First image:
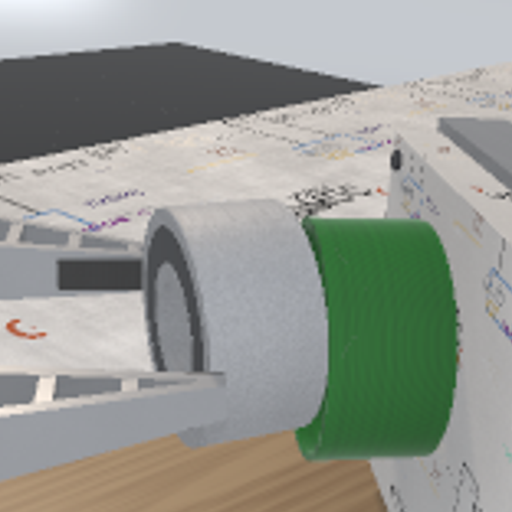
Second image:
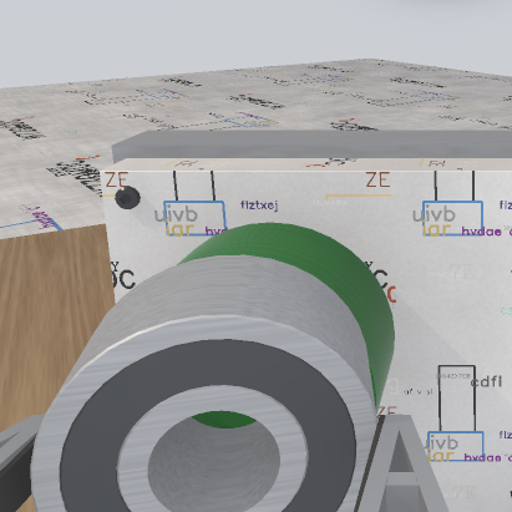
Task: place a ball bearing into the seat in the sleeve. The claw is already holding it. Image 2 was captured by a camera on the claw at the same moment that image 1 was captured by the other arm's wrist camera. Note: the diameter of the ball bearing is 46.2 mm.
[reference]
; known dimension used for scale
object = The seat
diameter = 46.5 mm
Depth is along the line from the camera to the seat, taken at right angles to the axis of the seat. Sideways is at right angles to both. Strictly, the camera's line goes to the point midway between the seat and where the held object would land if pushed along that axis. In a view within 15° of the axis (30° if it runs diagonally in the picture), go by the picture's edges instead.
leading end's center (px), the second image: (231, 382)
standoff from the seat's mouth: 5.9 mm
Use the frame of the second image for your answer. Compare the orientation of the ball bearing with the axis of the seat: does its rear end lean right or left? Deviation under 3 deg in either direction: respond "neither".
right
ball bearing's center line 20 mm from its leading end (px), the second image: (216, 458)
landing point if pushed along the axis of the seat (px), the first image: (308, 313)
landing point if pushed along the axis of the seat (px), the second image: (243, 364)
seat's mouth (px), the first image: (304, 338)
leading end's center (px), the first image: (279, 313)
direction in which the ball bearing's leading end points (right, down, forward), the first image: [0.91, -0.12, 0.40]
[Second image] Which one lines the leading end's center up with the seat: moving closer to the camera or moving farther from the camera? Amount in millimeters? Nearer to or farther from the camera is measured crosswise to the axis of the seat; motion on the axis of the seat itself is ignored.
farther, 6.3 mm
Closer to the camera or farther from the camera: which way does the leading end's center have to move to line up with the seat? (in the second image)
farther
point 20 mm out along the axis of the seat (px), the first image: (206, 339)
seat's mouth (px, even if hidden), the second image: (237, 397)
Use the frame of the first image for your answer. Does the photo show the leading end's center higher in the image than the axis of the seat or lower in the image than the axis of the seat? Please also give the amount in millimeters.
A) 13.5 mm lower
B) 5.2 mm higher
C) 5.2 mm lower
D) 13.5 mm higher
B
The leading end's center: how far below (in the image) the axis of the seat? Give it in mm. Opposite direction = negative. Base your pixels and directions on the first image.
-5.2
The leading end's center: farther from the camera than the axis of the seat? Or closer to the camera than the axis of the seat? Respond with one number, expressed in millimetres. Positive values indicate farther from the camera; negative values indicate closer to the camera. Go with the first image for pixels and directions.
-4.3
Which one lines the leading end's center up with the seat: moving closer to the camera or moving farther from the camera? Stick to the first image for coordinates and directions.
farther
